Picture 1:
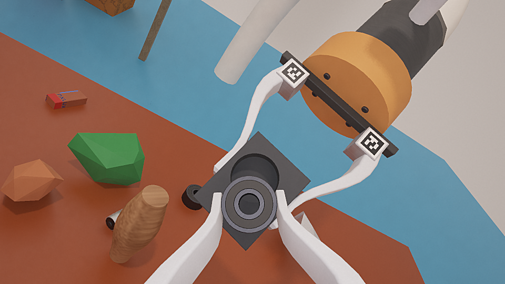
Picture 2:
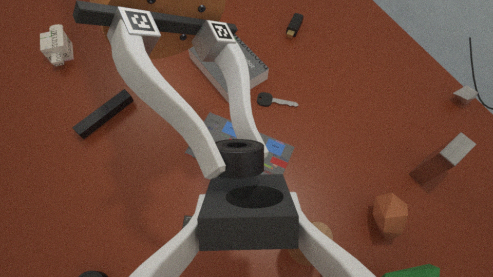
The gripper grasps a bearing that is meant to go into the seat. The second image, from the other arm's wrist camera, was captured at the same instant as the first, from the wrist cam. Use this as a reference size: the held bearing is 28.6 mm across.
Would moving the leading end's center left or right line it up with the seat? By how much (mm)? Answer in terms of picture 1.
3 mm right
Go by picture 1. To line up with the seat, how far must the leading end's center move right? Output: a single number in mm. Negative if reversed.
3
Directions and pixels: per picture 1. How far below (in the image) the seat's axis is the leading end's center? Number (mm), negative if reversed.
16
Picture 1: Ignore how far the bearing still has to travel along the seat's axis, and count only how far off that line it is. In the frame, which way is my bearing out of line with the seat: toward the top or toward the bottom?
bottom
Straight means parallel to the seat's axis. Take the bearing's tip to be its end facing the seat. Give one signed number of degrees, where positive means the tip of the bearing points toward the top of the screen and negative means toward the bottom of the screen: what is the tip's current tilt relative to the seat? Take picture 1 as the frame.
-2
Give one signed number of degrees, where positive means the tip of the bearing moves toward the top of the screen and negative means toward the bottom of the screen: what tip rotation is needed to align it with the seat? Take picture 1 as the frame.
2
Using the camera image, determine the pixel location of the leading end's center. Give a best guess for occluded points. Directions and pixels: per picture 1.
[249, 204]
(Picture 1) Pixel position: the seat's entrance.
[254, 177]
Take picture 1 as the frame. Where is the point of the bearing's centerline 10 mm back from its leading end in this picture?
[249, 204]
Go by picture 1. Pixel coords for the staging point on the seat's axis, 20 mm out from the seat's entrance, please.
[255, 174]
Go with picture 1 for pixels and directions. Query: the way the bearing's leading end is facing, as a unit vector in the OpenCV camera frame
[-0.01, 0.23, 0.97]
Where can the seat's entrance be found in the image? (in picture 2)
[254, 195]
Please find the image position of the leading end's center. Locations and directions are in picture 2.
[237, 169]
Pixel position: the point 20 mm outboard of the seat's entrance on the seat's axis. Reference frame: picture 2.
[253, 157]
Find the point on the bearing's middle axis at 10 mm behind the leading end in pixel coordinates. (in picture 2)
[237, 151]
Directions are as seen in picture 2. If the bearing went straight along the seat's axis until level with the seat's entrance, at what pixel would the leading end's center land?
[237, 186]
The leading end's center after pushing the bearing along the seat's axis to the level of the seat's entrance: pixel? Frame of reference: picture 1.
[249, 204]
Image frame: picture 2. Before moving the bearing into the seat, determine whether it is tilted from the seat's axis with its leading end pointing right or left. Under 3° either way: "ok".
ok
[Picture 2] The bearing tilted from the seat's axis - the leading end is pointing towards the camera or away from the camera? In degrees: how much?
1° away
